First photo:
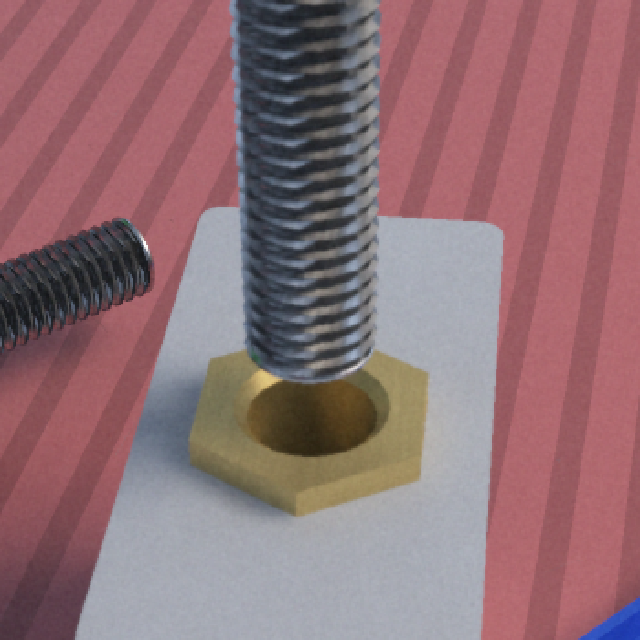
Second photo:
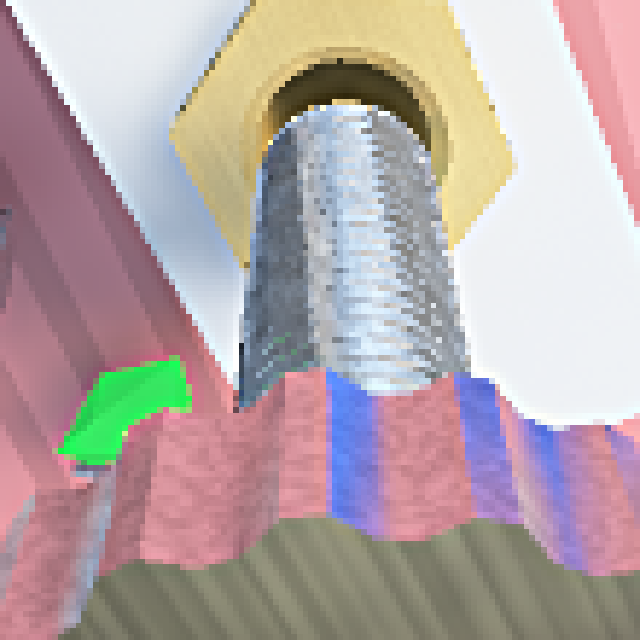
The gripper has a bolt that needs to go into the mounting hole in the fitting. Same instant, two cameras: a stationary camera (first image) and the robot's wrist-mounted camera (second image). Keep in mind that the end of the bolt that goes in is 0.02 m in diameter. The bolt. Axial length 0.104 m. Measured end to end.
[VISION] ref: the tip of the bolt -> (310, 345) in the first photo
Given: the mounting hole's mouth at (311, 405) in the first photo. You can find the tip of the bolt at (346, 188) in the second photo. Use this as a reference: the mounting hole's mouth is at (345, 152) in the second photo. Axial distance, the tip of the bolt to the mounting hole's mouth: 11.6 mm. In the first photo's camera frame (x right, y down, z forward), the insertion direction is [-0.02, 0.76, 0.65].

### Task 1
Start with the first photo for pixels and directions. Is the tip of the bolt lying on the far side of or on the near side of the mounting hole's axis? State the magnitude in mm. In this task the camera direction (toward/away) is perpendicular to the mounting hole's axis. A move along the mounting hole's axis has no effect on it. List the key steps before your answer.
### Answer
The first photo: tip at (310, 345), mounting hole at (311, 405)
The second photo: tip at (346, 188), mounting hole at (345, 152)
Let g be the gap along the axis, d the offset away from the first photo's camera, and s the offset to the right in the first photo
s ≈ 0.0 mm
In the first photo it looks 9.0 mm out along the axis: 0.77 g + 0.63 d = 9.0
In the second photo it looks 3.8 mm out along the axis: 0.32 g - 0.82 d - 0.48 s = 3.8
Solving: g = 11.7 mm, d = -0.1 mm
So: near side, 0.1 mm
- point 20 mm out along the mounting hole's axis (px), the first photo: (310, 300)
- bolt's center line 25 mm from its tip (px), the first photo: (308, 204)
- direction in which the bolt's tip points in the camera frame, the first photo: [-0.02, 0.76, 0.65]
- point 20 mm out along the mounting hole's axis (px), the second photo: (348, 216)
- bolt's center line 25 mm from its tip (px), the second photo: (350, 280)
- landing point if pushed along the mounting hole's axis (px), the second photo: (345, 152)
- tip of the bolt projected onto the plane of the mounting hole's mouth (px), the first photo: (311, 405)
